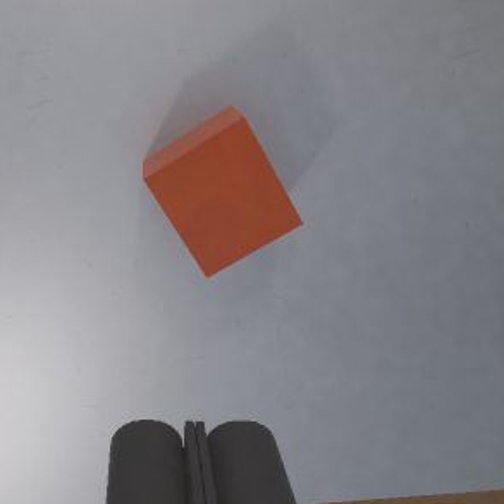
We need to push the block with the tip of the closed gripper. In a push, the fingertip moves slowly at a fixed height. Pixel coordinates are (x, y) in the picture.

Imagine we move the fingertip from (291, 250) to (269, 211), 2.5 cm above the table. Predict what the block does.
It slides, and turns counterclockwise by about 10° (seen from above).
